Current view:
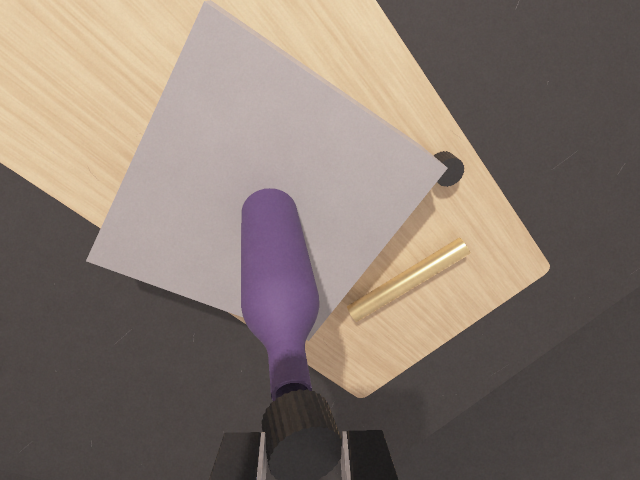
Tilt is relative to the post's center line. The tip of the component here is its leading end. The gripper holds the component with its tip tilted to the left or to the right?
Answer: The tip is tilted to the left.
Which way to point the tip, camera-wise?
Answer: Toward the camera.
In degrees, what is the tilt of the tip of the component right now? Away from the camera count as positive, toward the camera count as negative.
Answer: +8.9°
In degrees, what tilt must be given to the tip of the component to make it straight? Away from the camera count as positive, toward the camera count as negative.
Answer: -8.9°
